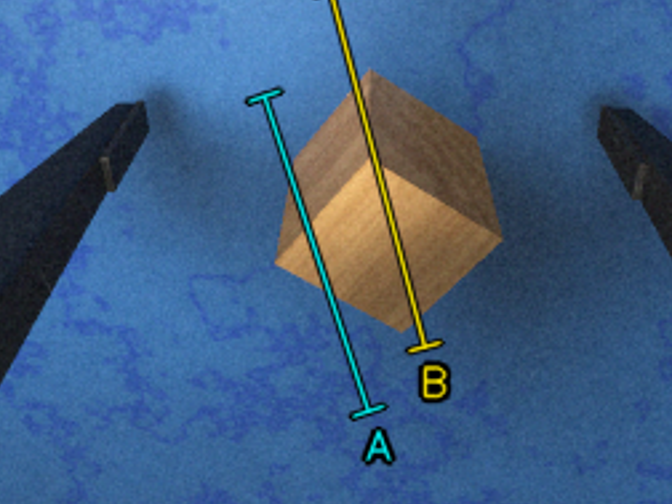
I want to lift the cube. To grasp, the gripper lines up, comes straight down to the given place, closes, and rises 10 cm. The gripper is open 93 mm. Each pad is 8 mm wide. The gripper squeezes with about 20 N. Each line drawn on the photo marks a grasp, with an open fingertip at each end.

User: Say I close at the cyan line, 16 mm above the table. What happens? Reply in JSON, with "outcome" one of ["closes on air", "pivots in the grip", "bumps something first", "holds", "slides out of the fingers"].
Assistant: {"outcome": "slides out of the fingers"}
